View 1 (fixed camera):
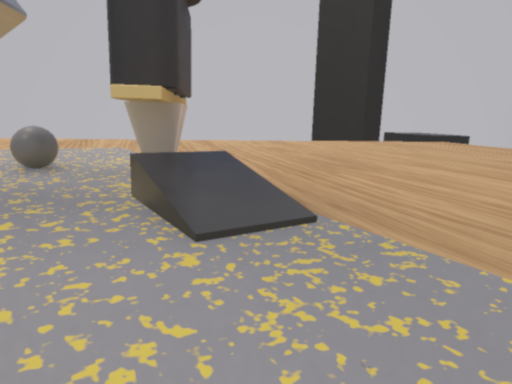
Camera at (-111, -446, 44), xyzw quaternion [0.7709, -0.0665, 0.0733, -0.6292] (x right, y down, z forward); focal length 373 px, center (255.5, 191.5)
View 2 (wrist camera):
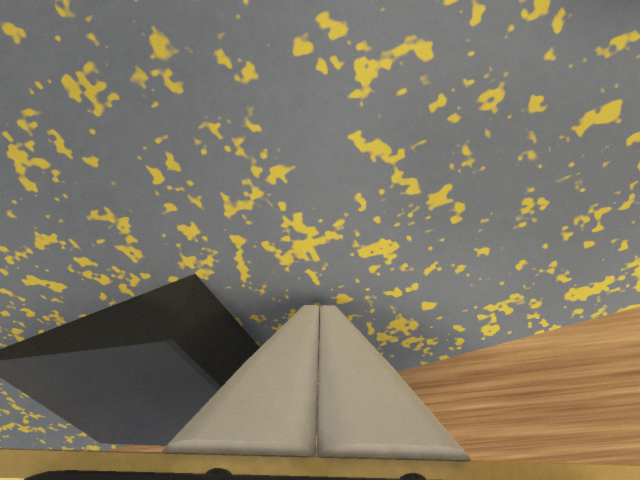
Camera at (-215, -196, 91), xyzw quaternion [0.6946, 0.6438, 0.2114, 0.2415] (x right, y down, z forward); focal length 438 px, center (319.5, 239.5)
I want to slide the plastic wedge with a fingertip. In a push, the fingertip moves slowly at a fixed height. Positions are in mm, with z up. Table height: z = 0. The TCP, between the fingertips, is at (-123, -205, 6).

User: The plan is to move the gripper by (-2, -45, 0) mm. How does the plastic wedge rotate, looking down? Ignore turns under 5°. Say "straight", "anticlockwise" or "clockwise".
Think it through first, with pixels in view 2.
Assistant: The push goes from (319, 319) to (160, 322).
In view 2, it goes mostly left.
The center of mass is at (159, 381). Projected to the push's height, it's at (161, 377).
The push's line passes above the center of mass.
Pushing left, above the center of mass, turns it counterclockwise.
Answer: anticlockwise
